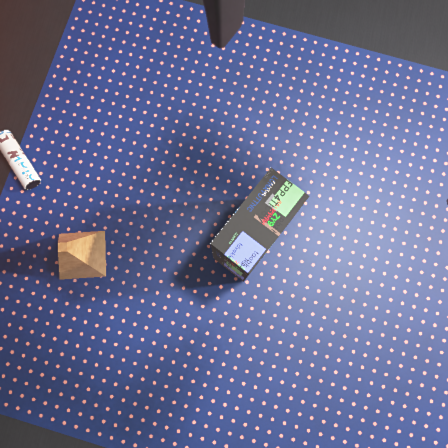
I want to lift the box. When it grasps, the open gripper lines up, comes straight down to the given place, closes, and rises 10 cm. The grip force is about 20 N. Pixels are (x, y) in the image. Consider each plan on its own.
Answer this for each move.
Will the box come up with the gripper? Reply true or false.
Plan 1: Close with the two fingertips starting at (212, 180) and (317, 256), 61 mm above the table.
true
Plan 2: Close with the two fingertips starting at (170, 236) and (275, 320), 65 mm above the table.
false
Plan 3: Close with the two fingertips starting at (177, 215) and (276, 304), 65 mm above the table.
true
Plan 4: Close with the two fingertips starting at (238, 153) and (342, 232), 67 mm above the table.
true
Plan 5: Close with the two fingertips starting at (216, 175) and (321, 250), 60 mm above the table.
true
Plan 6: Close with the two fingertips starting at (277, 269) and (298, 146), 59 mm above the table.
false
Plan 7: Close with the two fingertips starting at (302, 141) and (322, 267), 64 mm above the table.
false
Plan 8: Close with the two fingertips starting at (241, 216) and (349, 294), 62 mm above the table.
false
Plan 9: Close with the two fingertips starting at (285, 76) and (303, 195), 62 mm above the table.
false
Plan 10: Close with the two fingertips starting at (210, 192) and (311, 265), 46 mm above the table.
true
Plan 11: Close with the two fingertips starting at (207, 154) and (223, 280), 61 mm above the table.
false
